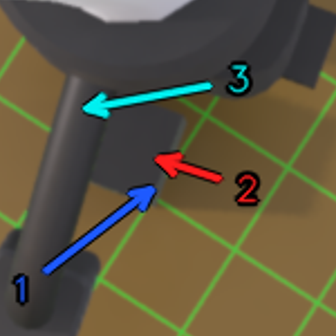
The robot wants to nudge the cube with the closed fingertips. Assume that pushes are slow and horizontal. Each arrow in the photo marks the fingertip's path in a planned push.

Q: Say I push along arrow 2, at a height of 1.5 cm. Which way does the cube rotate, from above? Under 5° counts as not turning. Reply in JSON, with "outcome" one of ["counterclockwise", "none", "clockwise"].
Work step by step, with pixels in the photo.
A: The push goes from (218, 178) to (159, 159).
In the photo, it goes mostly left.
The center of mass is at (125, 146).
The push's line passes through the center of mass.
Pushing left, through the center of mass, slides it with almost no turn.
Answer: {"outcome": "none"}
